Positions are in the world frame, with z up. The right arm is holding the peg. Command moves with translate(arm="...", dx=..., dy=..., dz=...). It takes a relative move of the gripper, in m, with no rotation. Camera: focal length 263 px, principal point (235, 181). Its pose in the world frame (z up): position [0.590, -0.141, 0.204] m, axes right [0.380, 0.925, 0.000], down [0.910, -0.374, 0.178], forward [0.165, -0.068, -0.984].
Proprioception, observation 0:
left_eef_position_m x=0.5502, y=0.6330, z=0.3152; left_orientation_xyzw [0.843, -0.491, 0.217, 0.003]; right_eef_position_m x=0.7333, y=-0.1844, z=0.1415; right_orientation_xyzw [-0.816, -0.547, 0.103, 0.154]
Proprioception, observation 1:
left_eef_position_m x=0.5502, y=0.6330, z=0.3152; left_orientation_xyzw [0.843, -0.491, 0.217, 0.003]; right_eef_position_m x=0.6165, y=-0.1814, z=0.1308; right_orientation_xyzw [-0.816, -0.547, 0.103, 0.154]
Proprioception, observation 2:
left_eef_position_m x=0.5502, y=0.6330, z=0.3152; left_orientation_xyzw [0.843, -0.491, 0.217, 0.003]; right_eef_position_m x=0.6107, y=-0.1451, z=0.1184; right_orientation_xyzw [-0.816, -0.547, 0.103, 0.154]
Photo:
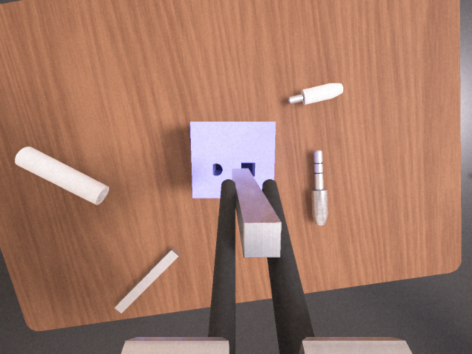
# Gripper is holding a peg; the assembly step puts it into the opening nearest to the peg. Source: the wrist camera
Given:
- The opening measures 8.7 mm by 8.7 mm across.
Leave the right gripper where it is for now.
translate(arm="right", dx=0.0000, dy=0.0000, dz=0.0000)
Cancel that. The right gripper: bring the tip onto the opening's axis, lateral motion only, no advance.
translate(arm="right", dx=0.0041, dy=0.0043, dz=0.0000)
